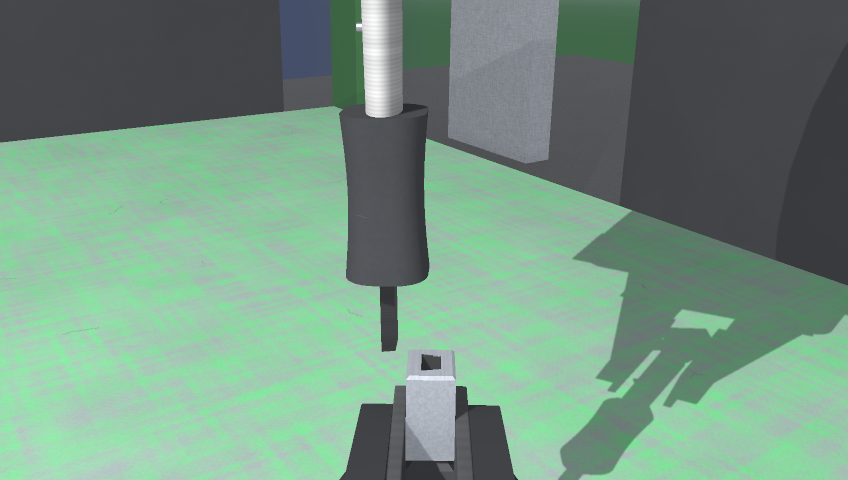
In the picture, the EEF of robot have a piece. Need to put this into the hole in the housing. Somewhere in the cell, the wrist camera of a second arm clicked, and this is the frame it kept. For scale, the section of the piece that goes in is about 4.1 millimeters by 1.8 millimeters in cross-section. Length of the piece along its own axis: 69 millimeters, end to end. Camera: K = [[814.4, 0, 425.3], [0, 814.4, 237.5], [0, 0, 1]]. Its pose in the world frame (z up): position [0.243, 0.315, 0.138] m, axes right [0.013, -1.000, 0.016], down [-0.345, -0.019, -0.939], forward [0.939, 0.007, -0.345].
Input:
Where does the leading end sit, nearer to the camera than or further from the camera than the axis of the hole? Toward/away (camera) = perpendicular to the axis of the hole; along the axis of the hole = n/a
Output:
further
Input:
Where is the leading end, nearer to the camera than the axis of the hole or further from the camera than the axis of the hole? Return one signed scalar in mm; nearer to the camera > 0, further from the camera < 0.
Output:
-3.8
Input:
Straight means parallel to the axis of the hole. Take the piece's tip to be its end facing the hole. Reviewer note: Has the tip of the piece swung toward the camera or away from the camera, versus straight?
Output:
The tip has swung 1.9° away from the camera.
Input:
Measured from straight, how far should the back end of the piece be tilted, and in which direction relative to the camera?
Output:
1.9°, away from the camera
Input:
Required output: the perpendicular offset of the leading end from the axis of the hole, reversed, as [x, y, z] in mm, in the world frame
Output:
[-3.6, -5.4, 0.3]
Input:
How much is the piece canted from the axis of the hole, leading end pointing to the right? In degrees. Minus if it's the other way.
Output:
1.1
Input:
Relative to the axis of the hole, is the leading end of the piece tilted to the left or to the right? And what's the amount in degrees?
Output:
right, 1.1 degrees
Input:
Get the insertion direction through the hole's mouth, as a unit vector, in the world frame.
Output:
[-0.07, -0.01, -1.00]
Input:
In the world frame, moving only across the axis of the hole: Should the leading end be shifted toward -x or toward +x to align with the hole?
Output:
-x
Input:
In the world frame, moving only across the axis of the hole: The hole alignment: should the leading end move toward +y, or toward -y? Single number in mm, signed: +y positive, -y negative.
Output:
-5.4
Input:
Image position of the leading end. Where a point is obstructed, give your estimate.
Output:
(390, 345)
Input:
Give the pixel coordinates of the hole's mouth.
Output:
(431, 362)
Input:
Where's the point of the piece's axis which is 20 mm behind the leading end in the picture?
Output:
(386, 198)
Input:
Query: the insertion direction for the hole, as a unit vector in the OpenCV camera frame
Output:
[-0.01, 0.96, 0.28]
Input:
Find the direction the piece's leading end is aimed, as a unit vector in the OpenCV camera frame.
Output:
[0.01, 0.95, 0.31]
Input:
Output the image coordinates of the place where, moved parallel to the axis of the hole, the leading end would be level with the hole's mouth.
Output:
(390, 349)
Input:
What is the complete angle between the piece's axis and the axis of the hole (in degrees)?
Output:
2.2 degrees
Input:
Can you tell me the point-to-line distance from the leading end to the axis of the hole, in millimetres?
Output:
6.5 mm
